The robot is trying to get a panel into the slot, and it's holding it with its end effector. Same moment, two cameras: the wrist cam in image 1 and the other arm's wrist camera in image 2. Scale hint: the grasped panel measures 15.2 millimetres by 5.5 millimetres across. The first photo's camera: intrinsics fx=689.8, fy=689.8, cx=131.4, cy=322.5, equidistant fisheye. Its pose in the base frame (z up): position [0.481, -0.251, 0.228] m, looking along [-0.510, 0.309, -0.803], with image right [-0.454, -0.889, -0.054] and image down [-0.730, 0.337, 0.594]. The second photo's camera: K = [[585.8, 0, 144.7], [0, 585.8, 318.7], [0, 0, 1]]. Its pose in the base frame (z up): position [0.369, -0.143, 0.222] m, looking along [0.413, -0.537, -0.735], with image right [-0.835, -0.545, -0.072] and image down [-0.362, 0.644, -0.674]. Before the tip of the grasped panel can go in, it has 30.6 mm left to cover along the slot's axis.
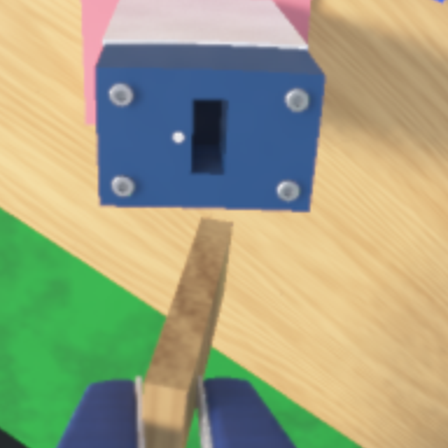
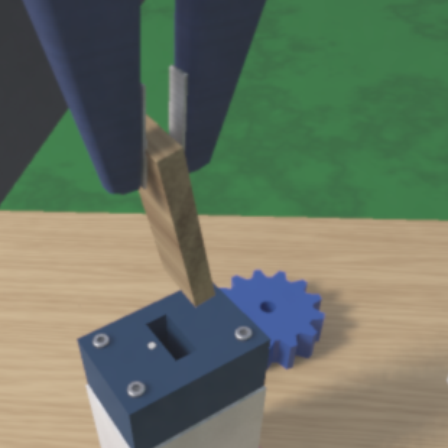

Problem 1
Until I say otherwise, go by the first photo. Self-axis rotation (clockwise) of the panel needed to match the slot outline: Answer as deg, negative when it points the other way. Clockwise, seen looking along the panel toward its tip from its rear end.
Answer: -2
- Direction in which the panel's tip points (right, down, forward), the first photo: [0.24, -0.59, 0.77]
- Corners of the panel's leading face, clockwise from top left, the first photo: [201, 216], [233, 221], [224, 294], [194, 289]
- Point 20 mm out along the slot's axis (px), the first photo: [214, 176]
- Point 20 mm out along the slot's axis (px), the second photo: [167, 287]
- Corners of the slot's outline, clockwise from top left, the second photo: [145, 324], [166, 314], [197, 350], [175, 361]
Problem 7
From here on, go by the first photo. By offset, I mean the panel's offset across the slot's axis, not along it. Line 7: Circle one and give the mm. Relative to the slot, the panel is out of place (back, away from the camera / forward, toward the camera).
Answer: Back, away from the camera, 10.5 mm
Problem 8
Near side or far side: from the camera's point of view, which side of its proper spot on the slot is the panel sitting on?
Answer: Far side
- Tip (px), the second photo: [188, 282]
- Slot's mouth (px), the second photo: [170, 336]
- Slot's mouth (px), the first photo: [209, 137]
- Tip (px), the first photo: [213, 256]
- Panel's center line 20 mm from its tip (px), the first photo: [193, 323]
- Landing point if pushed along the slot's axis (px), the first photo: [206, 183]
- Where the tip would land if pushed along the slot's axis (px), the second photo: [190, 360]
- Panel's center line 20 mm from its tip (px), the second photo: [173, 224]
